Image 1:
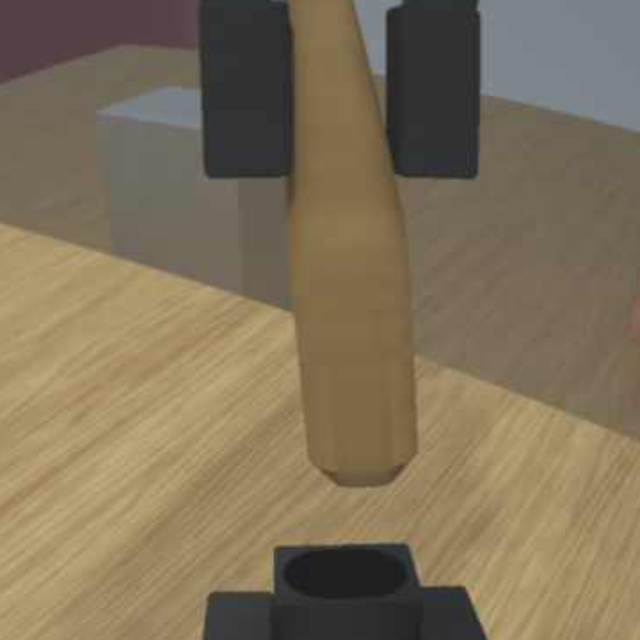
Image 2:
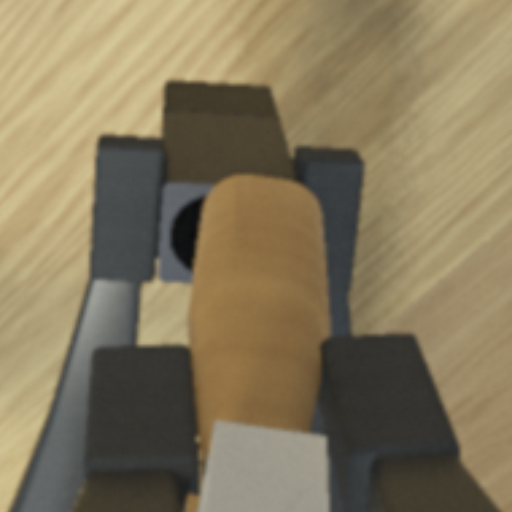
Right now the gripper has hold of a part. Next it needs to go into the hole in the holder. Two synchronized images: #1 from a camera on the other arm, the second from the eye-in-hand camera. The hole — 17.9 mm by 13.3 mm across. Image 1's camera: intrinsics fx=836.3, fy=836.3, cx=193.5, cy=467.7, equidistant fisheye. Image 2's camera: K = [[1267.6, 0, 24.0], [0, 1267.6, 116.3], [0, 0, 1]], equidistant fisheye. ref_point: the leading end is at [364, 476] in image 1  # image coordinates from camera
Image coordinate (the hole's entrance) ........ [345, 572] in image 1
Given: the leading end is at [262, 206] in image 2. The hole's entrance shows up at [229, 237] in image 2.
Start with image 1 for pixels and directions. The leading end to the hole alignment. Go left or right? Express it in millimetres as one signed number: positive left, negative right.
2
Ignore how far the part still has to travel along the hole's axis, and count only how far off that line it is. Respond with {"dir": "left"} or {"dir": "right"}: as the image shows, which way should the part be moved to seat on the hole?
{"dir": "left"}
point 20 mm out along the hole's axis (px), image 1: [348, 443]
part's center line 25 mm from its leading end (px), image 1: [352, 312]
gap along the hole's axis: 11 mm
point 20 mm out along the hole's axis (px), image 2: [236, 294]
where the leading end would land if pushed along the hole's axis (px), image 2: [257, 179]
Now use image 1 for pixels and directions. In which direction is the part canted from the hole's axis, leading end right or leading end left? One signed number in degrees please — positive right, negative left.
4
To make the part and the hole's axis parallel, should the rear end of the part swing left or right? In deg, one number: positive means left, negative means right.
-4
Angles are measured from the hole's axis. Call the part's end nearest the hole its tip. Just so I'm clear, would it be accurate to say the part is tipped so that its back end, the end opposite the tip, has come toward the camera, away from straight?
Yes
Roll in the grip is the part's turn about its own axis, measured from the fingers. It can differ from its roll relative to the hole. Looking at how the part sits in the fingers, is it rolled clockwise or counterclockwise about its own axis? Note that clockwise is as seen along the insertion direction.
clockwise
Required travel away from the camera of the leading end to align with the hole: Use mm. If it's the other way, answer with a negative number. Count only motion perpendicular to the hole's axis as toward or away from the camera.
-10
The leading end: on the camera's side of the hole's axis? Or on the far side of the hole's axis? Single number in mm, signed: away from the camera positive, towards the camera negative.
10
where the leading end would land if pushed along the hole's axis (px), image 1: [361, 539]
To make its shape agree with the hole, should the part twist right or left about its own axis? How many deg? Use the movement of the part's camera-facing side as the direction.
right, 3 deg
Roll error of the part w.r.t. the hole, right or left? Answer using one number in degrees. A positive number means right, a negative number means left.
-3
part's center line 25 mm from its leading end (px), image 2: [260, 284]
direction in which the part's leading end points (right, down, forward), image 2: [0.19, -0.31, 0.93]
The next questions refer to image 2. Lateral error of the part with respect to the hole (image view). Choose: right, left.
Right
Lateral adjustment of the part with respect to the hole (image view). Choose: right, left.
Left
